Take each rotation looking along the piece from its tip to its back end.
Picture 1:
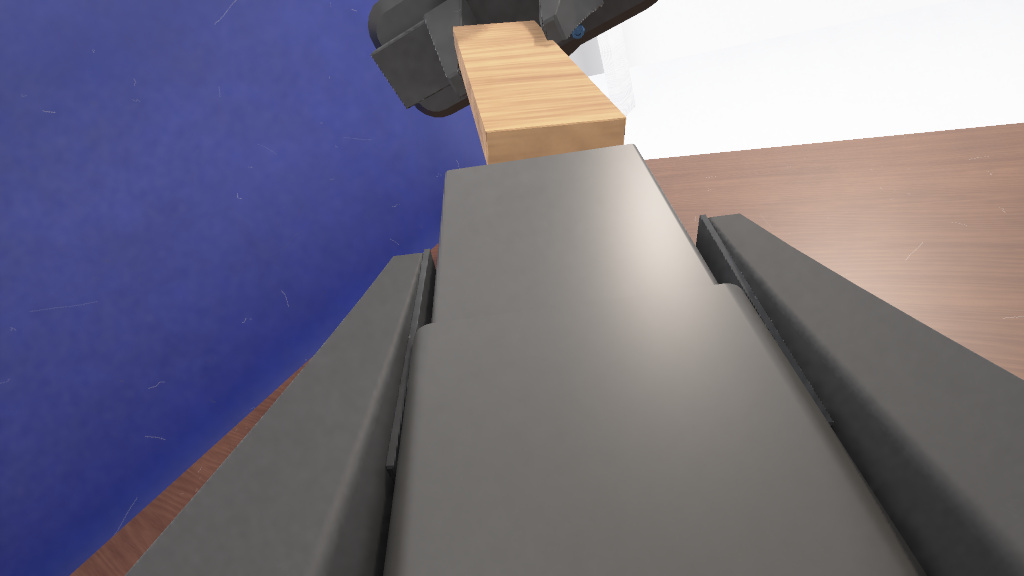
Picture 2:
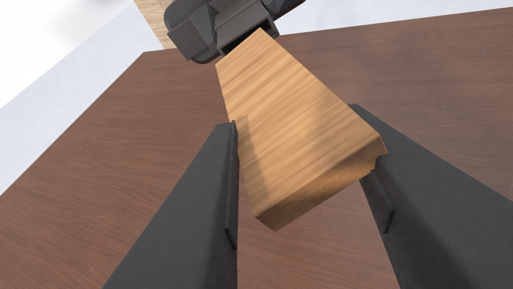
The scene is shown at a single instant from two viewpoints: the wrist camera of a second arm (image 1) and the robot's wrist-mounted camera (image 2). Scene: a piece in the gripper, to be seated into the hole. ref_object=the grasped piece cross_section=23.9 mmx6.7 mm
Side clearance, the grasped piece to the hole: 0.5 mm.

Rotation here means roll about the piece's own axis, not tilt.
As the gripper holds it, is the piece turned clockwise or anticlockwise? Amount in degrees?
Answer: Clockwise, 26°
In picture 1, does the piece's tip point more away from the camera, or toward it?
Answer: Toward
